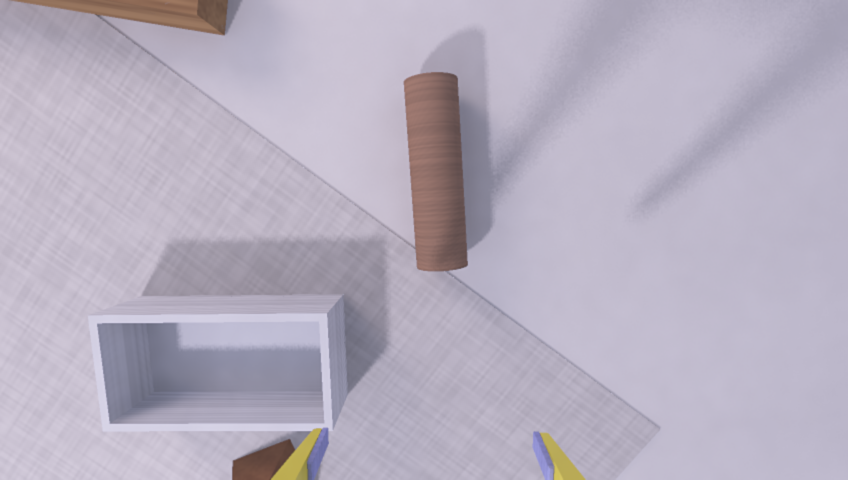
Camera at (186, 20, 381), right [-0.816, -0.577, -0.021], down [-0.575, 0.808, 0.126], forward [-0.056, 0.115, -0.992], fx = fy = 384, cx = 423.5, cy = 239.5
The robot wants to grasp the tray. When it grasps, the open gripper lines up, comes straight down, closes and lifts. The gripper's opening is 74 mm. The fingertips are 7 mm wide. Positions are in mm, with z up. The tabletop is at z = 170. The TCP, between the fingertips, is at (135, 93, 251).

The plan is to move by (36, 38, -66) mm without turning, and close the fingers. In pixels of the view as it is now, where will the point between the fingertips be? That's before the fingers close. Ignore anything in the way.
(336, 374)

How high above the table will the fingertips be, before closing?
15 mm

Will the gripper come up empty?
No.
